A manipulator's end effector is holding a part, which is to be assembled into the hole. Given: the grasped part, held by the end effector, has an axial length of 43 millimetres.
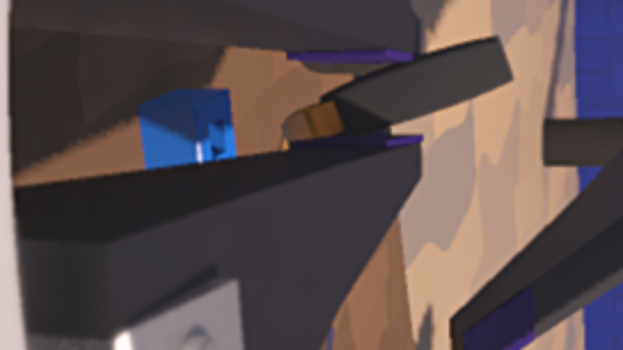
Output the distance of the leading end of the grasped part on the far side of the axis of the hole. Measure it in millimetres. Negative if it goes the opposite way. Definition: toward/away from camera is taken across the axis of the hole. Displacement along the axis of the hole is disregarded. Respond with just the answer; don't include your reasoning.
3.6
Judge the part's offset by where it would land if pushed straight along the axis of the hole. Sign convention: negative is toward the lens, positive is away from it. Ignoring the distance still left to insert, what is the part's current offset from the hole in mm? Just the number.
3.6
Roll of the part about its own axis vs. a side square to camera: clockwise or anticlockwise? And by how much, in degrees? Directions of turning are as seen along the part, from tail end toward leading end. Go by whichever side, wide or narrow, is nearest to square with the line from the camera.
Hard to tell from this view: somewhere between 21 degrees clockwise and 14 degrees anticlockwise. A closer look or another angle would help.
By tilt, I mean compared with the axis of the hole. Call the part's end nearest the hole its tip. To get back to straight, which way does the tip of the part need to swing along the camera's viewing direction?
Toward the camera
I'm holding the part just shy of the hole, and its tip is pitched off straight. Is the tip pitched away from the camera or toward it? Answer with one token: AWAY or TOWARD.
AWAY
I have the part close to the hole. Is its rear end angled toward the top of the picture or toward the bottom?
Top
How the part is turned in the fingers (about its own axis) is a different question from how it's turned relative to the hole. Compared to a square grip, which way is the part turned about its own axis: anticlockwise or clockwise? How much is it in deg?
Hard to tell from this view: probably between 8 degrees clockwise and 27 degrees anticlockwise. A closer look or another angle would help.
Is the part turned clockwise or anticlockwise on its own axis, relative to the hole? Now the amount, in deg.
Unclear from this view: somewhere between 28 degrees clockwise and 7 degrees anticlockwise. I'd look again from closer, or from another side.
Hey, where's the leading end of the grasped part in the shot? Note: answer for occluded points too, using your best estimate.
(286,131)
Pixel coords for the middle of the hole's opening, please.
(217,138)
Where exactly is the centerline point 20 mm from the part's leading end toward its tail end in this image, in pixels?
(382,98)
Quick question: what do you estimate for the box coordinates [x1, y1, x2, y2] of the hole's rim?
[208, 117, 226, 159]
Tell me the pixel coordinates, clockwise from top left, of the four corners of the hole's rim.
(208,125), (222,117), (226,151), (212,159)
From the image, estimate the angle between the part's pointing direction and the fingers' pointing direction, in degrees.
82
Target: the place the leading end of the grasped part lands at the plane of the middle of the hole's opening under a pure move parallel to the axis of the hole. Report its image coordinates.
(225,132)
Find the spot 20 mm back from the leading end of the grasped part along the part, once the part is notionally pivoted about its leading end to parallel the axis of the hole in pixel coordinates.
(392,130)
